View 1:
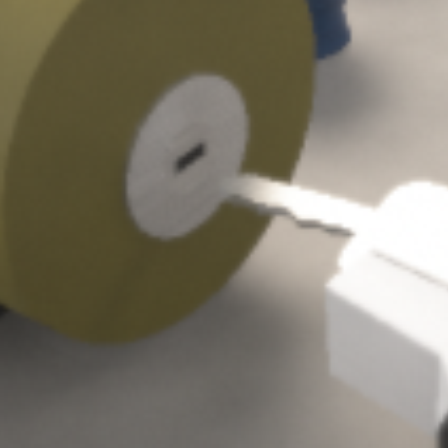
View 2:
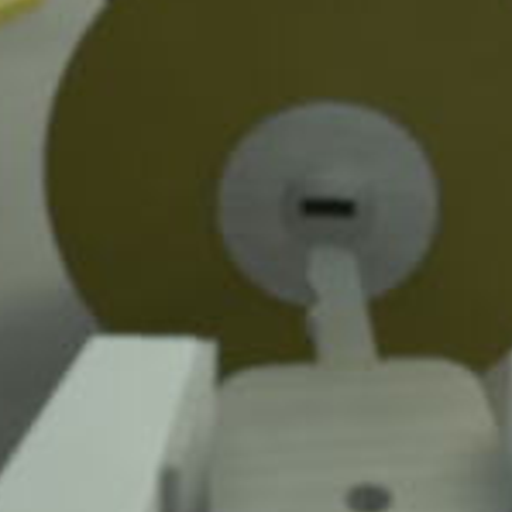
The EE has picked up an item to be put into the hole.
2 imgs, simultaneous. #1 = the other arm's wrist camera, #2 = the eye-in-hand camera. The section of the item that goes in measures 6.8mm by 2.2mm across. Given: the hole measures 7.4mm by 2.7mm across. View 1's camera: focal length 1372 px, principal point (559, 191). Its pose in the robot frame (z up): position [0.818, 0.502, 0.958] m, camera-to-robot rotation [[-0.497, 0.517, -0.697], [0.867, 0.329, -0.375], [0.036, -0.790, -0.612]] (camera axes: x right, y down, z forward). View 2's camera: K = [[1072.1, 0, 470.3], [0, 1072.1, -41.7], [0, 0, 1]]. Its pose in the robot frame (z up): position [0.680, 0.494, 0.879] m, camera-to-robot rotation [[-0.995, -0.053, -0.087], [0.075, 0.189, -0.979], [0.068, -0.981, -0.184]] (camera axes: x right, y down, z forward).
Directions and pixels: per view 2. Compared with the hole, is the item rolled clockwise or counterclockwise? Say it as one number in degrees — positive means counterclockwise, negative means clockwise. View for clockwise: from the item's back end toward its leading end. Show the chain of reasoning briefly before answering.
Across its leading end, its midline runs from (316, 253) to (332, 253)
Matched to the hole, that would run from (316, 253) to (332, 253)
So it's rolled about 0°
So: 0
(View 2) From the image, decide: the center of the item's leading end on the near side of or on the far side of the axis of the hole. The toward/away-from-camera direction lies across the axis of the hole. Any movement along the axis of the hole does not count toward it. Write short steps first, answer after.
View 2: leading end at (324, 253), hole at (328, 207)
View 1: leading end at (223, 185), hole at (190, 157)
Let g be the gap along the axis, d the offset away from view 2's camera, and s the offset to the right in view 2
s ≈ 0.3 mm
In view 2 it looks 5.7 mm out along the axis: 0.41 g + 0.91 d = 5.7
In view 1 it looks 6.8 mm out along the axis: 0.8 g + 0.4 d + 0.44 s = 6.8
Solving: g = 6.7 mm, d = 3.2 mm
So: far side
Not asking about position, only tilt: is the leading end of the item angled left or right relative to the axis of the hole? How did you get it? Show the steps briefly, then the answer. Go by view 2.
Leading end at (324, 253)
30 mm back along its center line: (346, 389)
If it were straight, that would be at (307, 391)
The difference has a component of 39.2 px right
At about 10.01 px/mm, that's 39.2 / 10.01 = 3.9 mm
Its back end leans asin(3.9 / 30) = 7° that way, so its leading end points left
So: left
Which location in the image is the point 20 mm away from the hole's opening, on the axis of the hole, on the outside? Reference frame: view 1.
(283, 196)
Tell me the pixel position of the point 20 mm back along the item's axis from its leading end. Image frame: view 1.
(327, 216)
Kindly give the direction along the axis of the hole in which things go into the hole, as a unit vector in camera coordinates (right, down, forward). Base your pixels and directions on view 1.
[-0.87, -0.33, 0.37]
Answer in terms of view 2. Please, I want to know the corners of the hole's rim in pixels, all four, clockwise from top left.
(300, 196), (356, 198), (355, 217), (299, 216)
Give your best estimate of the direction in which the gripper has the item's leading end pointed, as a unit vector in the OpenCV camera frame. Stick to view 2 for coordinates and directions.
[-0.21, -0.19, 0.96]
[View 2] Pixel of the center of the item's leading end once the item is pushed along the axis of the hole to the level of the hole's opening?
(327, 230)
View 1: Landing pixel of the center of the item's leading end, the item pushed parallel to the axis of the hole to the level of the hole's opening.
(192, 172)
